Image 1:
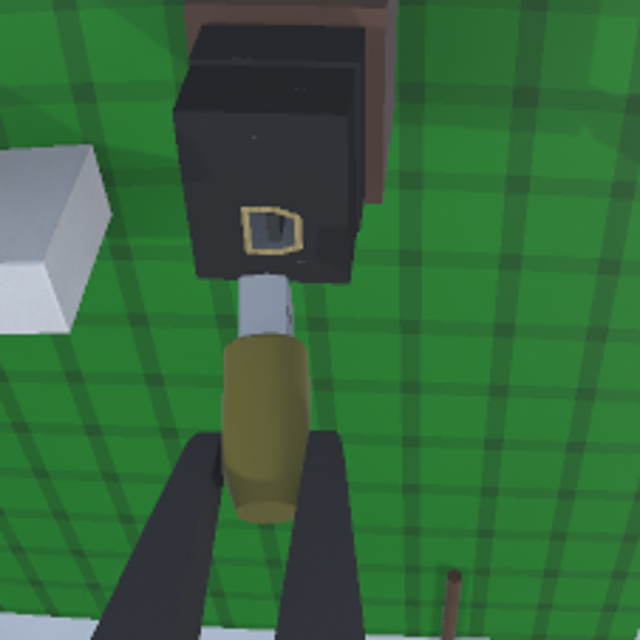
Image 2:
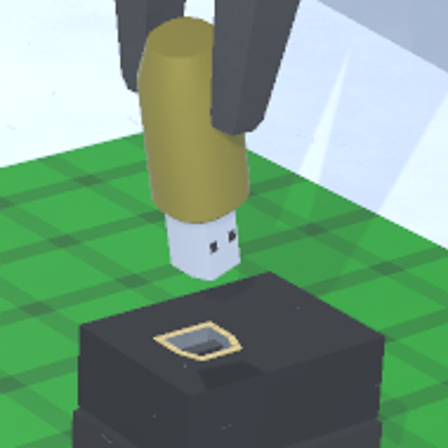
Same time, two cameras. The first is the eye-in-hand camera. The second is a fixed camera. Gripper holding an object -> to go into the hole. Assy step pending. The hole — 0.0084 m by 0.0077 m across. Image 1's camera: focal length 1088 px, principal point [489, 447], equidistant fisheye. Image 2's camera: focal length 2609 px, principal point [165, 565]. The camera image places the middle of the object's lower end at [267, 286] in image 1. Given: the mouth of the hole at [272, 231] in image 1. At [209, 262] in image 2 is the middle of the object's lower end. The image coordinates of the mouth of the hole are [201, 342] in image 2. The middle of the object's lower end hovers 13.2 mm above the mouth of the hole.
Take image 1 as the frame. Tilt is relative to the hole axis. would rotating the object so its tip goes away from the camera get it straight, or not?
yes

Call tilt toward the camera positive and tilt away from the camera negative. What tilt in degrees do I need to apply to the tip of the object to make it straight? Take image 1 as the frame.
-13°

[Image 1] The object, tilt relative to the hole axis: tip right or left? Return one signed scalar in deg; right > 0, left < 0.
-9

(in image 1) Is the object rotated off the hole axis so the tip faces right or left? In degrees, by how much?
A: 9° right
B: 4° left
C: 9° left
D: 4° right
C

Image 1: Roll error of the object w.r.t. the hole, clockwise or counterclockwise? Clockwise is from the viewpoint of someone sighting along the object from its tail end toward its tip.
counterclockwise

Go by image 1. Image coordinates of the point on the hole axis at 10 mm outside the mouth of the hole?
[263, 271]

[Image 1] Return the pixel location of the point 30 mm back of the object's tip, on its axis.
[267, 459]

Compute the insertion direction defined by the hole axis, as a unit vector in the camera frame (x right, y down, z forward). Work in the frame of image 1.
[0.00, -0.79, 0.61]

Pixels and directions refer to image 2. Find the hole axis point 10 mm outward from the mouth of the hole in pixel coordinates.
[204, 280]

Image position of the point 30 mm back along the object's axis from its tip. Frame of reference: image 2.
[188, 89]

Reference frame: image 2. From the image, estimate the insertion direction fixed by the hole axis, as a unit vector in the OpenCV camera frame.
[-0.04, 0.86, 0.51]

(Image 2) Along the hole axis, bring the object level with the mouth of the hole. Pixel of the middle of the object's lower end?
[205, 345]

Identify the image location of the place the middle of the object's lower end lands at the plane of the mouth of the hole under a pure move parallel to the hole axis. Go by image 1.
[278, 232]

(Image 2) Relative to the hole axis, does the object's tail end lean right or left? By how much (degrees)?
left, 7°

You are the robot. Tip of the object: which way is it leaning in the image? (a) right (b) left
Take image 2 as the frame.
a
